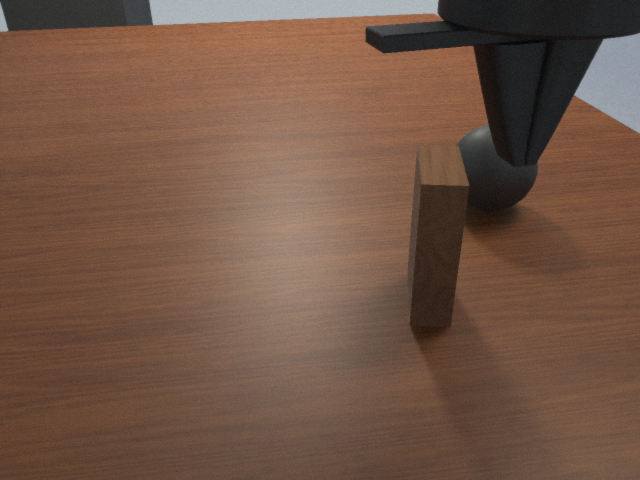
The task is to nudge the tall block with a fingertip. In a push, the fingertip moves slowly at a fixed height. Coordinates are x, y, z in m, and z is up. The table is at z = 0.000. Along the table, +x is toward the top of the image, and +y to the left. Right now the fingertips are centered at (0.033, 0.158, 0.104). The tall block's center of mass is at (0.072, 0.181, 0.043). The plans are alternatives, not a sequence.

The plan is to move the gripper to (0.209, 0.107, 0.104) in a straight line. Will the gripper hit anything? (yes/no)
no

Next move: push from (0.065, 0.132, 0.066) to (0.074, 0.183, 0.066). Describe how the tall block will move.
It starts to tip over.

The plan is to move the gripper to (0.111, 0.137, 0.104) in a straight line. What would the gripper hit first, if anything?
Nothing

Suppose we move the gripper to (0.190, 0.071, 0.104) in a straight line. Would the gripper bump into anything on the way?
No.
